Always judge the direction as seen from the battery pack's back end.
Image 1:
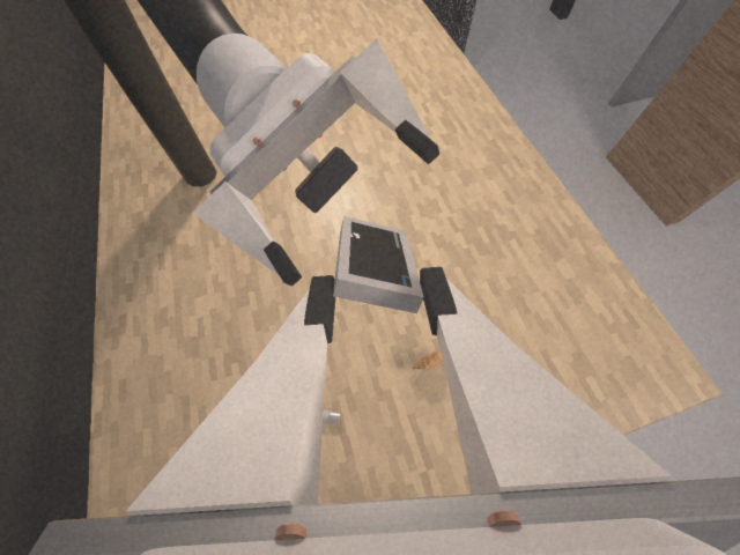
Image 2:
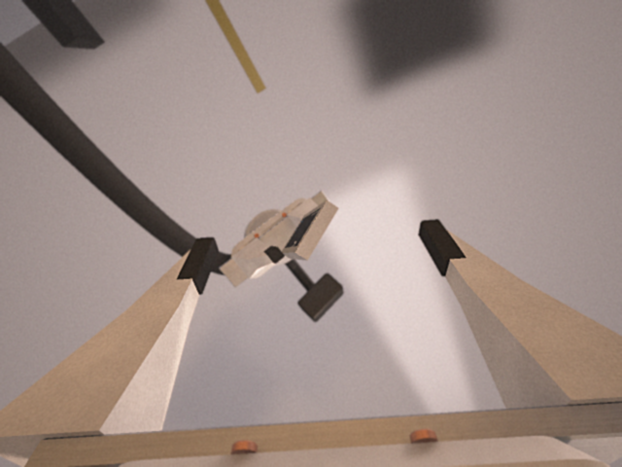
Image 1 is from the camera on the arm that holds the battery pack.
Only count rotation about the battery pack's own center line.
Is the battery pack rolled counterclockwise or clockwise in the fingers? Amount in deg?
Clockwise, 20°
